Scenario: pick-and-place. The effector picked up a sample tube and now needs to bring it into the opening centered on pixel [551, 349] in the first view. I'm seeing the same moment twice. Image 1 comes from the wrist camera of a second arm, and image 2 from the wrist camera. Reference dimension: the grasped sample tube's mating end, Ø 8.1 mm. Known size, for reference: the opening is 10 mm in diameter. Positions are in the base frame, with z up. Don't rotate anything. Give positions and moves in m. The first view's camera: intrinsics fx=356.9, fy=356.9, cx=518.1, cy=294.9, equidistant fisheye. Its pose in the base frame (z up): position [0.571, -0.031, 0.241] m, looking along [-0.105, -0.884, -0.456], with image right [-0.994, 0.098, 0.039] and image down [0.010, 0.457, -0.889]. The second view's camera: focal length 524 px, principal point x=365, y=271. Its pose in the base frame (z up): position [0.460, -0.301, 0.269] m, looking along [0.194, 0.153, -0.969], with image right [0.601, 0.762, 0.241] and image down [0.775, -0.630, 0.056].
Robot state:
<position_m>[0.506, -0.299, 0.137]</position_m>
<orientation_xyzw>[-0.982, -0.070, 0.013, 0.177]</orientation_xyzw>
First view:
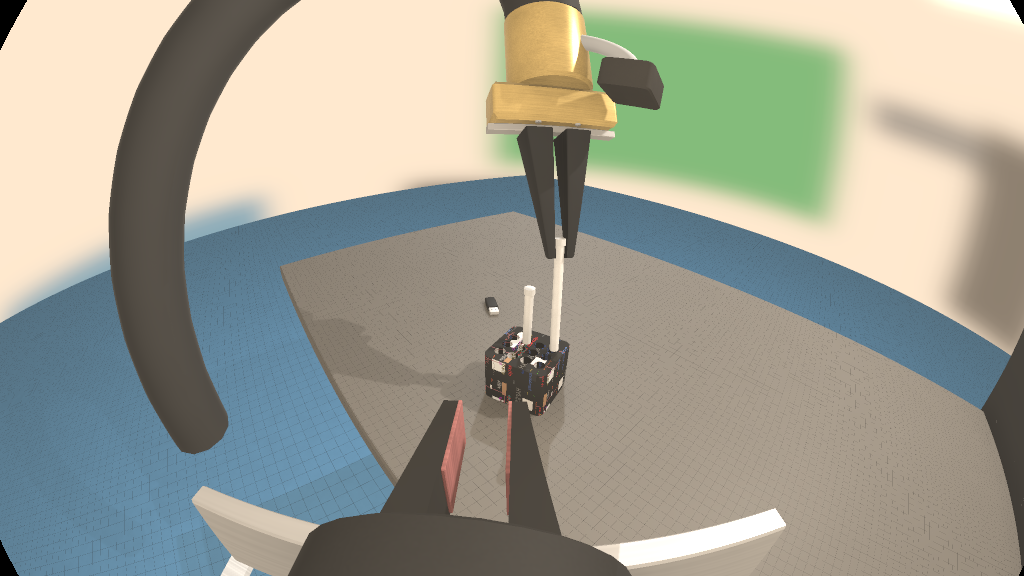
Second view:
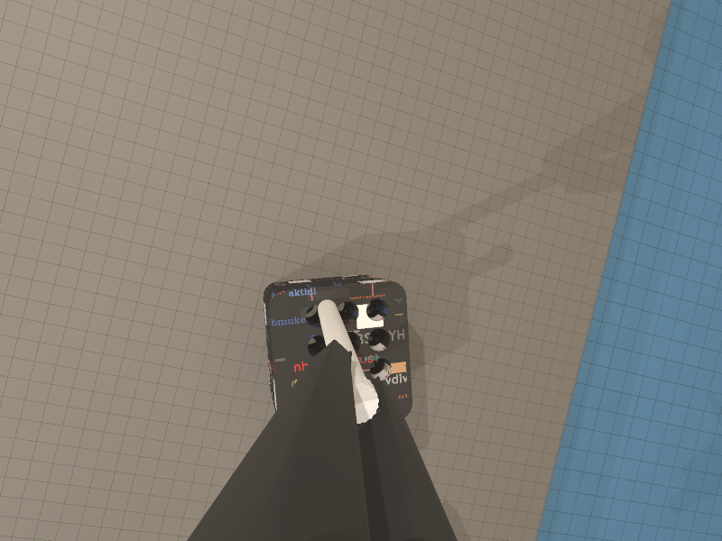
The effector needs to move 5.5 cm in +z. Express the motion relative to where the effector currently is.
[0.000, 0.000, 0.055]
